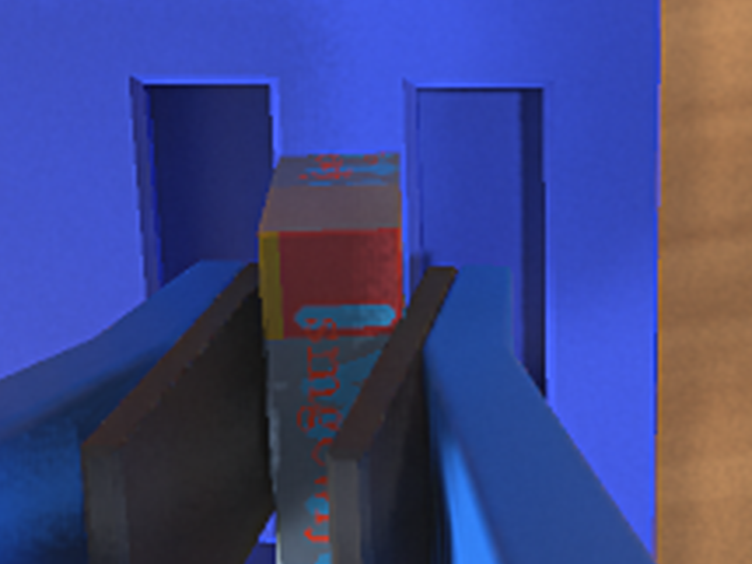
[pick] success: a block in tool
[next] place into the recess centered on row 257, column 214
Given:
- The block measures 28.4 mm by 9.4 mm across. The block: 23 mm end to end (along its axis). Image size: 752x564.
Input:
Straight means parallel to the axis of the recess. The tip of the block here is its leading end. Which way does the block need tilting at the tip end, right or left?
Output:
Right
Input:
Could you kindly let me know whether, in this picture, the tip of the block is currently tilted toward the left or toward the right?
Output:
The tip is tilted toward the left.
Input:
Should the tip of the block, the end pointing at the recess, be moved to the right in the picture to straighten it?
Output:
Yes
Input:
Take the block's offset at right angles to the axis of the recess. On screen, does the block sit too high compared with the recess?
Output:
No
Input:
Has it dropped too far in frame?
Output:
Yes
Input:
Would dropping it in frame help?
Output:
No
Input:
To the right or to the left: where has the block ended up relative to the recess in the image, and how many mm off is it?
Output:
To the right, 13.3 mm
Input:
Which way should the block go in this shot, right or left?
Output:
It should go left.
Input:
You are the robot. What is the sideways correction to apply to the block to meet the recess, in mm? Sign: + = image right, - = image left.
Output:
-13.3 mm
